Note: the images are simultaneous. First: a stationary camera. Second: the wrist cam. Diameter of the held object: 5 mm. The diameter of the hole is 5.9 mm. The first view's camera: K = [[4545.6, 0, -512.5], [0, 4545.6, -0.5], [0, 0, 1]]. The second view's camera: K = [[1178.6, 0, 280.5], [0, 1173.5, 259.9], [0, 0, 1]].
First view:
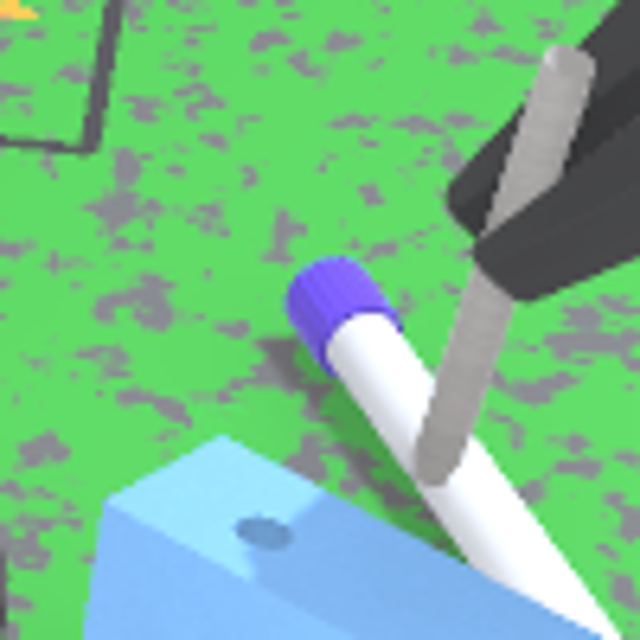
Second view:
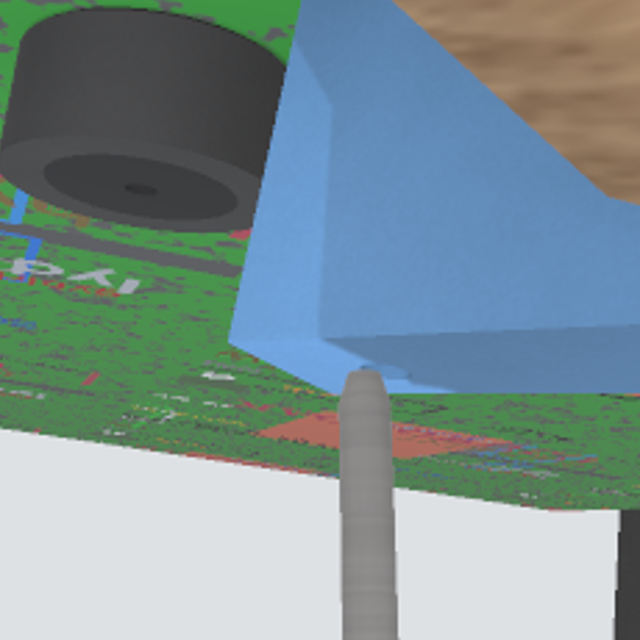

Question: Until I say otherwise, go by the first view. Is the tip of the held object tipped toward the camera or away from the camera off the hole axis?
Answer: Away
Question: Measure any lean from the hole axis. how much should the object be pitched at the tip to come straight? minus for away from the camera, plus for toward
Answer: +9.5°
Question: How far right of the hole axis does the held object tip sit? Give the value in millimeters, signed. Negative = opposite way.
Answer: 15.1
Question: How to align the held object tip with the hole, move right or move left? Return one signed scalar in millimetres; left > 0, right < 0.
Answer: 15.1
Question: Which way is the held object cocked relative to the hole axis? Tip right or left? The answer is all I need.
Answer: Left
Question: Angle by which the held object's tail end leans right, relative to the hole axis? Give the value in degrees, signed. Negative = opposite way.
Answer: 5.4
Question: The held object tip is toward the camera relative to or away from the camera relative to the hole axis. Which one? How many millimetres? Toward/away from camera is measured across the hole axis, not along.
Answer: 8.6 mm away
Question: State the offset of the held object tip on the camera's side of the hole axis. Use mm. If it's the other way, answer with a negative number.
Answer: -8.6
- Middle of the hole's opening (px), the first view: (264, 532)
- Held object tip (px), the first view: (430, 475)
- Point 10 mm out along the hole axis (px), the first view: (279, 448)
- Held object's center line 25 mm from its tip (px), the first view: (493, 288)
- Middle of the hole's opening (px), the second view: (386, 372)
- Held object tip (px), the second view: (364, 374)
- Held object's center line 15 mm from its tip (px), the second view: (367, 530)
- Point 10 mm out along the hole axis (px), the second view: (371, 459)
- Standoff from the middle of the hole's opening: 5.2 mm
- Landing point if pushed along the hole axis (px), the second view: (372, 323)
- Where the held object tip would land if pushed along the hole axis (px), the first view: (422, 519)
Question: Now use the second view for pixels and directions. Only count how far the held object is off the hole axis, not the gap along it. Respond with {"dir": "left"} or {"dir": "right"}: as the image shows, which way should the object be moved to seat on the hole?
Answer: {"dir": "right"}
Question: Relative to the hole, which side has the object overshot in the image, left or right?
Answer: Left
